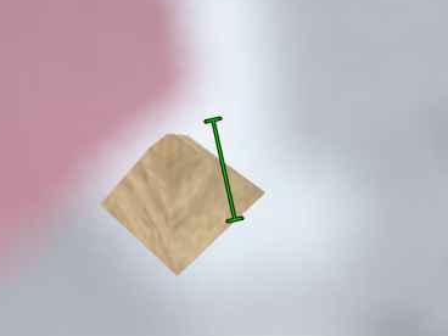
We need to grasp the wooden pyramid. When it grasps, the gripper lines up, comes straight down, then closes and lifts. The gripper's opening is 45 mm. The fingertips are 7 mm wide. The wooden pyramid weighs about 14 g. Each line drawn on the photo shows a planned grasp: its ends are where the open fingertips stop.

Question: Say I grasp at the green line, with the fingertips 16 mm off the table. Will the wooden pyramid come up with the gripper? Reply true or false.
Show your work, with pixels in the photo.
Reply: Open fingertips: (213, 120) and (234, 219)
Way in: clear.
The fingers overlap it by 5 mm from their tips.
They meet a corner or a slope.
That's too steep for friction to hold.
Answer: false
